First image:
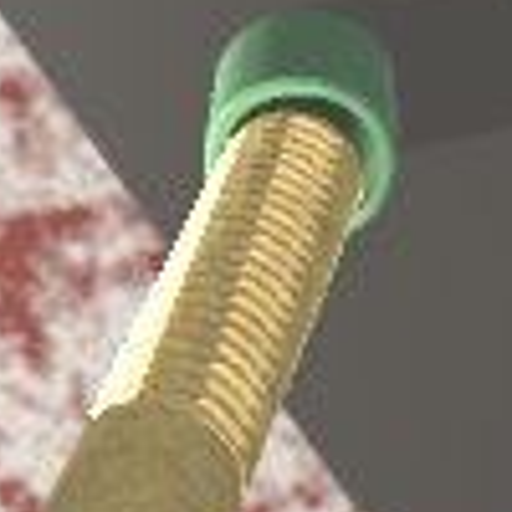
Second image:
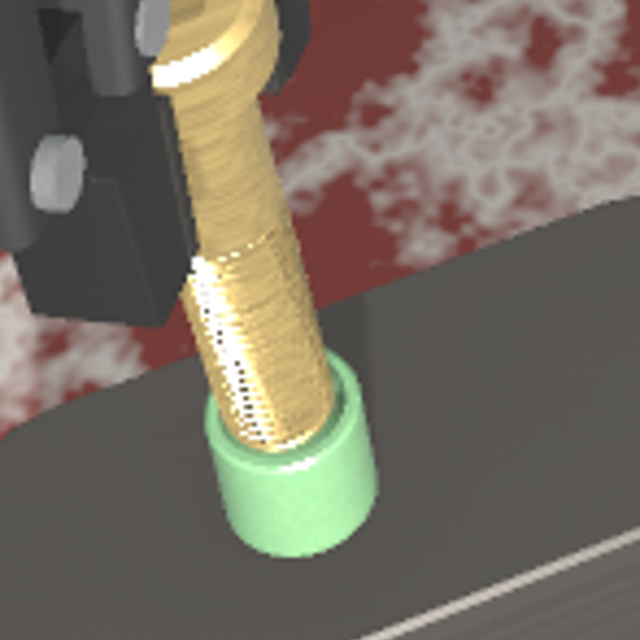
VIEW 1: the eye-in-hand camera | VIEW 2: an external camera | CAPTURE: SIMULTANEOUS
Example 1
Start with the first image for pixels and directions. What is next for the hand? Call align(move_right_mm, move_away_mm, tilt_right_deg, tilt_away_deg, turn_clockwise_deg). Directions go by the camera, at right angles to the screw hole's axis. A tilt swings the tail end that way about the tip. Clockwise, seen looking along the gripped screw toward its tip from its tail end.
align(0.3, 0.1, 11, -4, 0)
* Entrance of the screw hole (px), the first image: (299, 164)
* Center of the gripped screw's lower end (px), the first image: (295, 169)
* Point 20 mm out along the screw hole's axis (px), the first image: (289, 319)
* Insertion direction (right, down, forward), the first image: [0.17, -0.46, 0.87]
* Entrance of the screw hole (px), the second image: (281, 403)
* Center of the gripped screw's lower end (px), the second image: (277, 398)
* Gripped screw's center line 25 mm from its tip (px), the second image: (235, 255)
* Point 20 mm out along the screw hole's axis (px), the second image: (247, 248)
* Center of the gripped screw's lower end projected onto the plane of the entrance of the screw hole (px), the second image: (279, 406)
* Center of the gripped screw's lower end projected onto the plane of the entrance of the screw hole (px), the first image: (295, 162)
